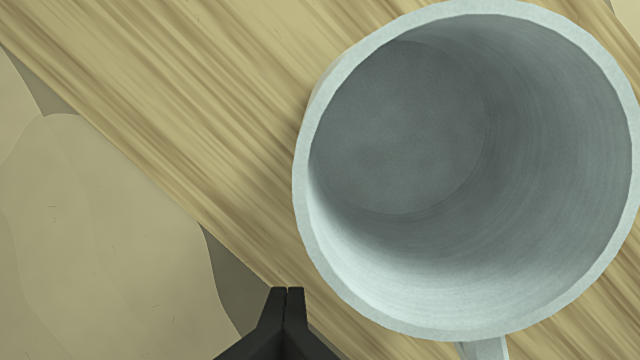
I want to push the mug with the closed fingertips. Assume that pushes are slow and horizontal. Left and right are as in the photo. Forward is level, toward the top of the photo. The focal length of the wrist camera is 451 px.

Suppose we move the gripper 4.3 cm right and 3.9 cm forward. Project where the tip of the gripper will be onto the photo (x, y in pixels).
[421, 193]

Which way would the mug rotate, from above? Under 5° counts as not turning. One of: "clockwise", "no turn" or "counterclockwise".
no turn
